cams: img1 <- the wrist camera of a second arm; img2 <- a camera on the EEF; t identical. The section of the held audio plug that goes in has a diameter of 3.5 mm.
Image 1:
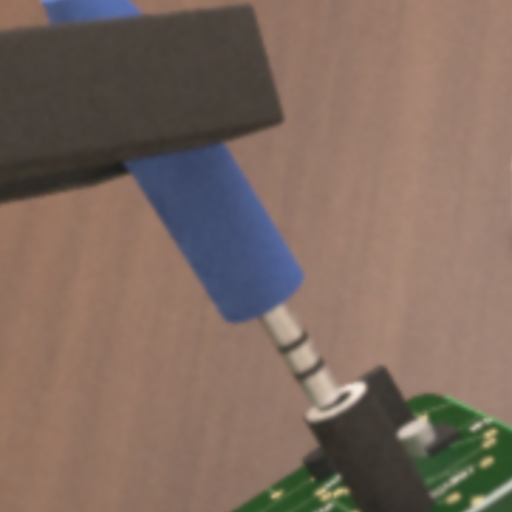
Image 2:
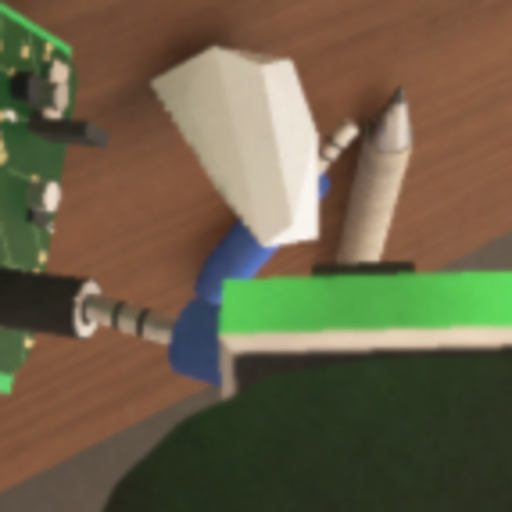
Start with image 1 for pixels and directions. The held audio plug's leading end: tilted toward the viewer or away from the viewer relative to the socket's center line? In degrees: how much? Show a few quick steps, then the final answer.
If it were straight, the held audio plug would be seen about 73° from end-on
It's seen about 65° from end-on
Its rear end leans 73 - 65 = 8° toward the viewer, so its leading end points away from the viewer
Final answer: Away, 8°

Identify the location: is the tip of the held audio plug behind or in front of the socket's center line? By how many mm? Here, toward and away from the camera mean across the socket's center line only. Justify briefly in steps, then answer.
Image 1: leading end at (329, 401), socket at (335, 401)
Image 2: leading end at (89, 305), socket at (88, 309)
Let g be the gap along the axis, d the offset away from image 1's camera, and s the offset to the right in image 1
s ≈ -0.6 mm
In image 1 it looks 0.4 mm out along the axis: 0.96 g + 0.29 d = 0.4
In image 2 it looks -0.5 mm across the axis (down is positive): -0.97 d + 0.23 s = -0.5
Solving: g = 0.3 mm, d = 0.4 mm
Final answer: Behind, 0.4 mm
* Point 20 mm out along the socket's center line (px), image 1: (239, 239)
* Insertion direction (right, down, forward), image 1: [0.43, 0.82, 0.38]
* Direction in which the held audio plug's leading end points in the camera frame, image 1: [0.40, 0.76, 0.51]
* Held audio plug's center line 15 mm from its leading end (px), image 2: (195, 337)
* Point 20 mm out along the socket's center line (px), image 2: (238, 330)
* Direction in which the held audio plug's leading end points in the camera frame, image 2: [-0.89, -0.26, 0.37]
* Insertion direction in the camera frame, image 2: [-0.94, -0.13, 0.32]
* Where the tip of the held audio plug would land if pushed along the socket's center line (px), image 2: (86, 305)
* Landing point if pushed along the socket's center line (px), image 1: (330, 403)
